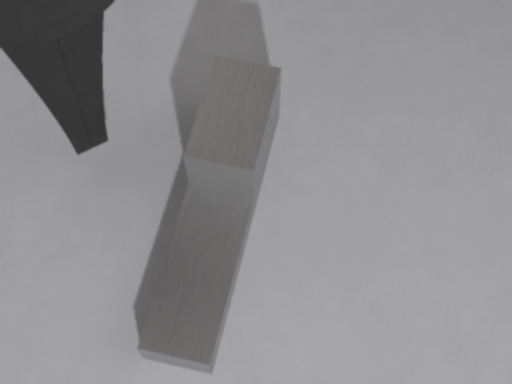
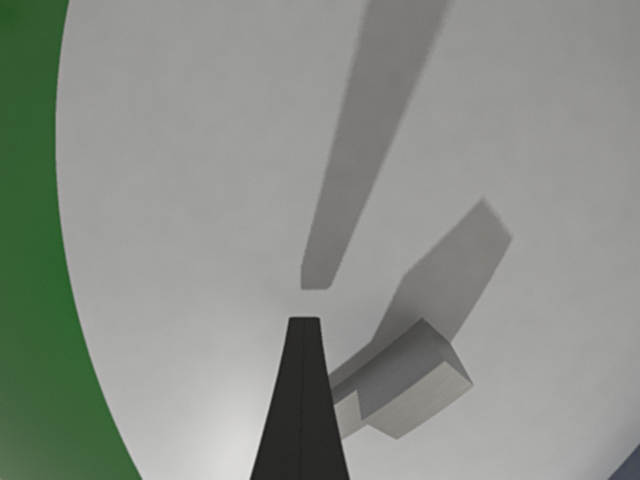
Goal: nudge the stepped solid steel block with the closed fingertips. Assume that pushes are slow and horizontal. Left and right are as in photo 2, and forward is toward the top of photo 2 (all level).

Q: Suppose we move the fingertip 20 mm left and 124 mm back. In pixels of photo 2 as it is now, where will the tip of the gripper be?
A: (280, 464)

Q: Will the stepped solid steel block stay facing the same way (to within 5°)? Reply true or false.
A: false

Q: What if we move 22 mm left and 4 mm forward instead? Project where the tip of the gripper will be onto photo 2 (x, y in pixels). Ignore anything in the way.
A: (257, 313)
